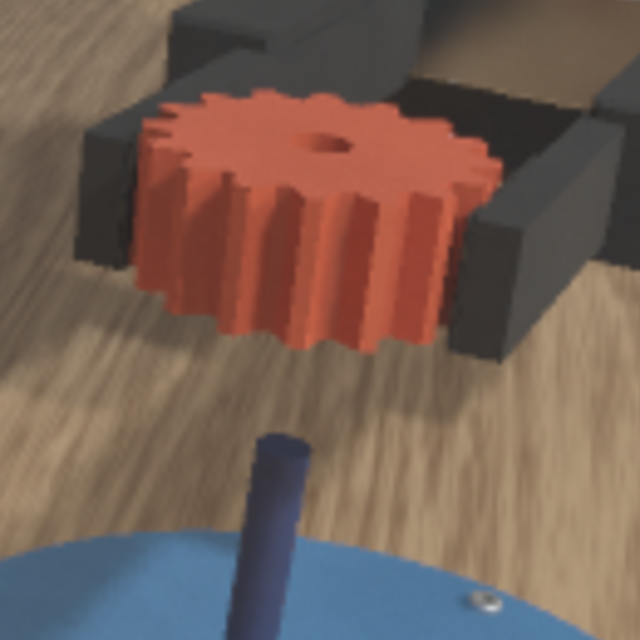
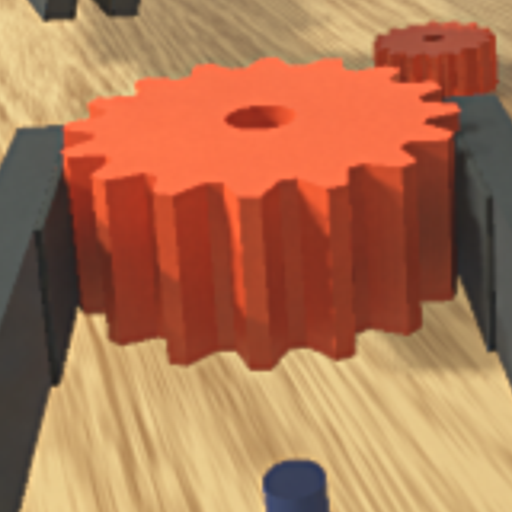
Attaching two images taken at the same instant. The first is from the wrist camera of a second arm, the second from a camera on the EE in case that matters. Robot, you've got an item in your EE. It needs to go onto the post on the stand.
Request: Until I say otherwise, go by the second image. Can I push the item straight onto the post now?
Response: Not yet. Swing the item's top 2 degrees to the left, pivoting on its leading end. Move the item 4 mm nearer to the camera. Then guide it straight on.
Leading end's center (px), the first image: [303, 283]
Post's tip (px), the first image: [283, 446]
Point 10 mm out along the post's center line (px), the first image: [295, 375]
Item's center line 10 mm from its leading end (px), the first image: [313, 204]
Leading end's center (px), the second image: [270, 268]
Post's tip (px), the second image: [294, 478]
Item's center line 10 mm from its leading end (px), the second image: [264, 183]
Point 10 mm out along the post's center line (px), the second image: [285, 398]
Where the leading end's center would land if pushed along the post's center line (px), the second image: [291, 458]
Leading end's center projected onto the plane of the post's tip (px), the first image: [274, 457]
